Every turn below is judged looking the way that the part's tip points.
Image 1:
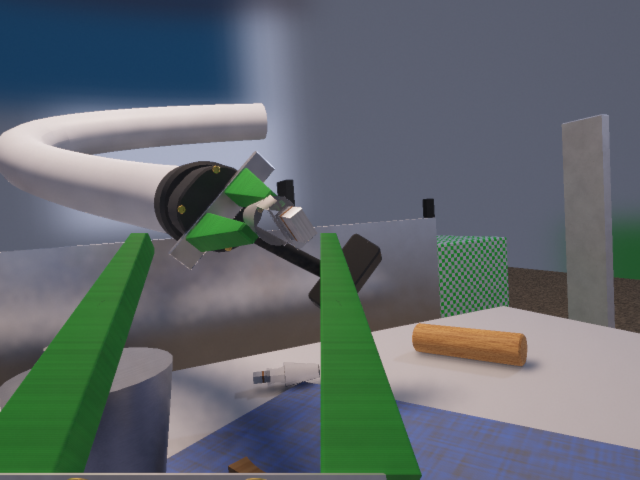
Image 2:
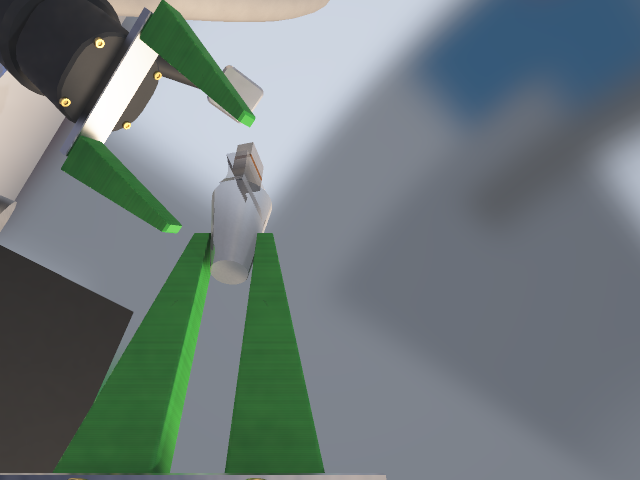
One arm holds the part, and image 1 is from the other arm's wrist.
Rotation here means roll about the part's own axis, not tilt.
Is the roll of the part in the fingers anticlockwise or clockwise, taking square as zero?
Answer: anticlockwise
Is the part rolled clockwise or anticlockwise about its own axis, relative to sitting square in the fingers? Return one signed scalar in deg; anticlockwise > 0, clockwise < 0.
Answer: 13
